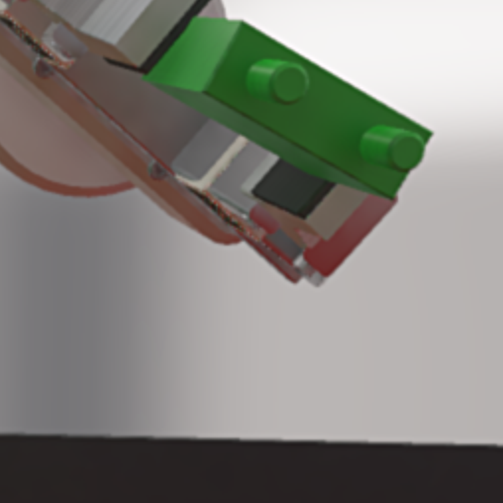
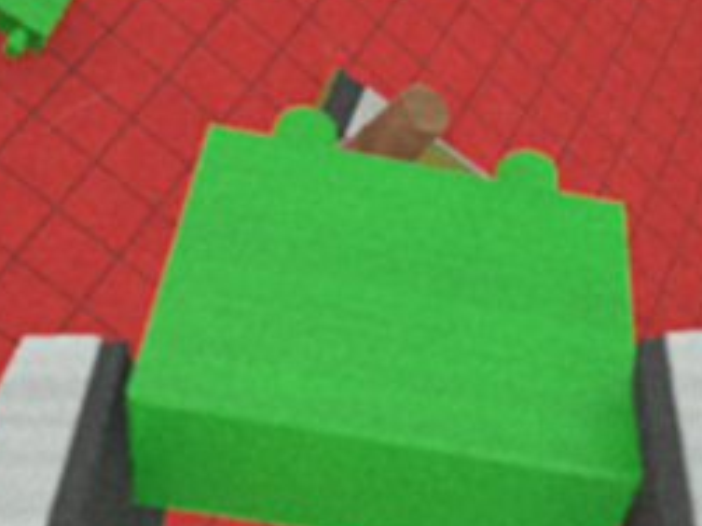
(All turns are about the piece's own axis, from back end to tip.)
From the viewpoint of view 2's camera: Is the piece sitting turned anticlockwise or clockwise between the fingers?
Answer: Clockwise
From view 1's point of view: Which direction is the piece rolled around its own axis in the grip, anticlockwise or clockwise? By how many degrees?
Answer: 12° anticlockwise
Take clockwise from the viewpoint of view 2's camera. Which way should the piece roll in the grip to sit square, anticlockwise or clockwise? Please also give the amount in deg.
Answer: 12° anticlockwise
